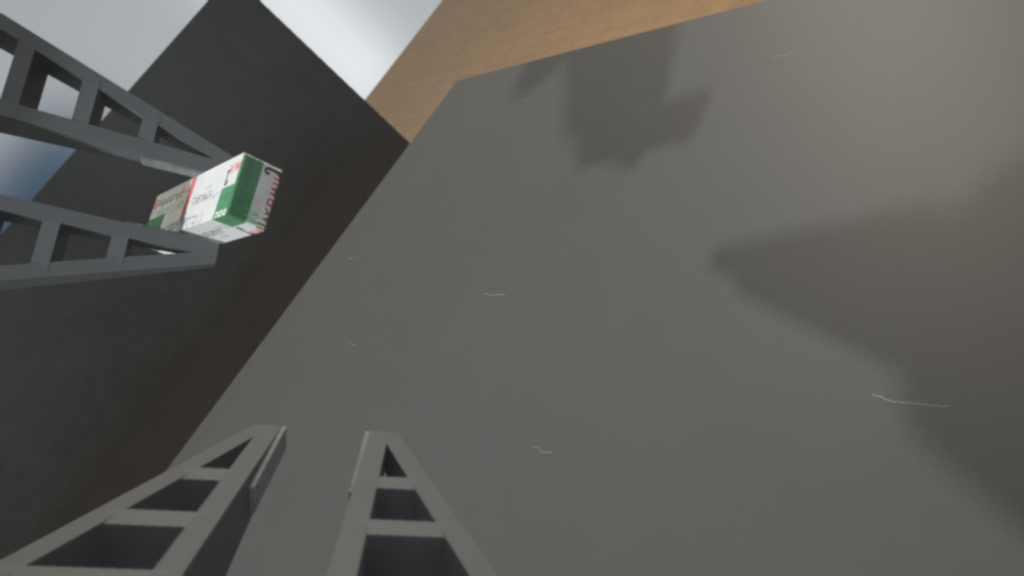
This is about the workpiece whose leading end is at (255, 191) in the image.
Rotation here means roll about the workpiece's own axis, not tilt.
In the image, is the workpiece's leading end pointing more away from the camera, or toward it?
toward
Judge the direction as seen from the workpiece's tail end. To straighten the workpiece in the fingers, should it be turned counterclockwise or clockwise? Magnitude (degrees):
4.7° clockwise
